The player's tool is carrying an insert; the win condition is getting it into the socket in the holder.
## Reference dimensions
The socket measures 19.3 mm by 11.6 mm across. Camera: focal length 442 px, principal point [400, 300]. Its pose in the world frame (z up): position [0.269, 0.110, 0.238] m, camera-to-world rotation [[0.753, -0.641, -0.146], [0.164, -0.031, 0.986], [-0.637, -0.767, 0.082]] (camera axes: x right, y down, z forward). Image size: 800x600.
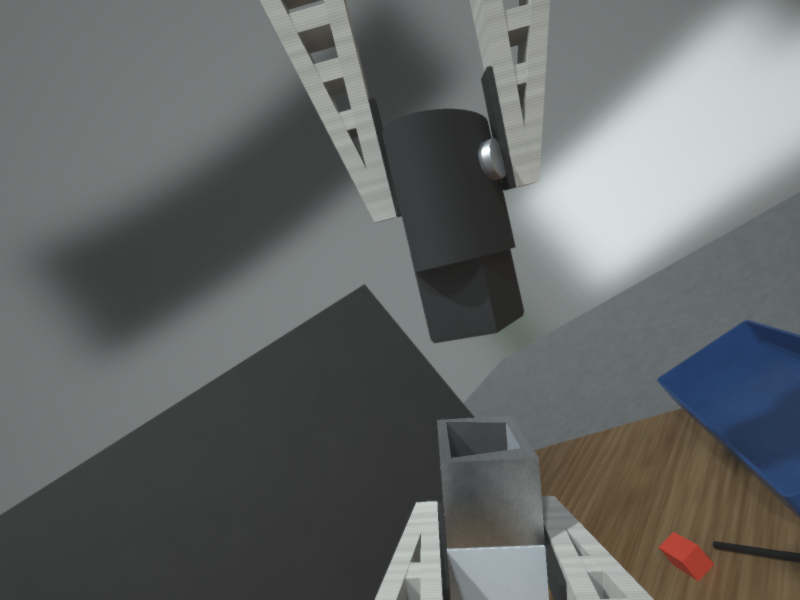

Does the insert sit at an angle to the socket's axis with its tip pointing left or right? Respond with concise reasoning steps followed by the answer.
Tip at [483, 327]
30 mm back along its center line: [445, 162]
If it were straight, that would be at [470, 159]
The difference has a component of 25.3 px left
At about 5.73 px/mm, that's 25.3 / 5.73 = 4.4 mm
Its tail end leans asin(4.4 / 30) = 8° that way, so its tip points right
=> right
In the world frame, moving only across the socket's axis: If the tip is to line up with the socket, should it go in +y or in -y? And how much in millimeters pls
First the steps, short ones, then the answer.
Move right ≈ -1.9 mm, along [0.81, 0.00, -0.58]
Move away from the camera ≈ 0.0 mm, along [0.00, 1.00, 0.00]
y: -1.9 × 0.0 + 0.0 × 1.0 = 0.0 mm
=> 0.0 mm
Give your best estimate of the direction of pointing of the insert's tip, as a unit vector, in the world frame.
[-0.46, 0.07, -0.89]
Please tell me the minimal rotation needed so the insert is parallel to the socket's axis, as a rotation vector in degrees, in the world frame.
[-3, 8, 2]
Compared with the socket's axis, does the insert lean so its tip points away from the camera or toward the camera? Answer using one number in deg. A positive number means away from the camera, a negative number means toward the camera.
4
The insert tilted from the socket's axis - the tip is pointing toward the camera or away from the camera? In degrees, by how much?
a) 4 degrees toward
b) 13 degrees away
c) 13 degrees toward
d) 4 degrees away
d
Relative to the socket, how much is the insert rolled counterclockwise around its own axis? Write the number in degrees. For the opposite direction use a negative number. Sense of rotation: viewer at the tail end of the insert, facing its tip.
-31
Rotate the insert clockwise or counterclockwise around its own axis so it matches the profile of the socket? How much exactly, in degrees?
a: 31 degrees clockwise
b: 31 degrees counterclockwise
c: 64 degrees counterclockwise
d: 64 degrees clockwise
b
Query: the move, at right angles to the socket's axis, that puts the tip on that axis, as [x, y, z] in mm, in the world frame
[-1.6, 0.0, 1.1]
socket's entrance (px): [480, 436]
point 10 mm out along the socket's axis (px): [476, 381]
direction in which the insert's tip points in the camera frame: [0.23, 0.97, 0.06]
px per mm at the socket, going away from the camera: 1.9
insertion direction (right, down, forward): [0.08, 1.00, 0.02]
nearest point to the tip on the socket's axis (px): [472, 328]
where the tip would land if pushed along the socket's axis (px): [491, 435]
